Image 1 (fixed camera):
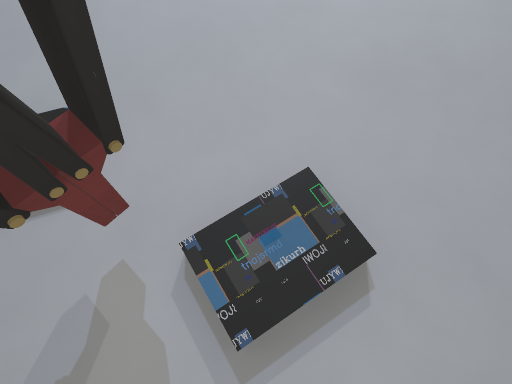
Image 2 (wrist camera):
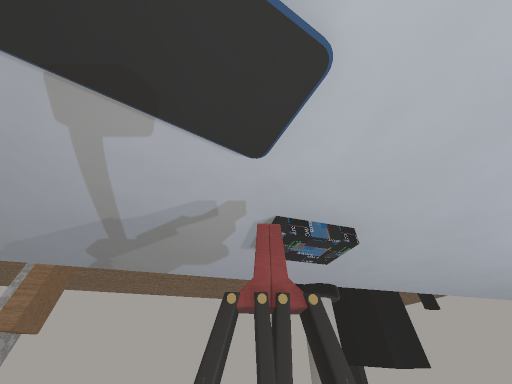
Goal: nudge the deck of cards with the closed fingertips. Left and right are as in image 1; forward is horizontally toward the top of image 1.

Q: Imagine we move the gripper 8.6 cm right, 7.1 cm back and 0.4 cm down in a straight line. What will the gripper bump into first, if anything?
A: Nothing
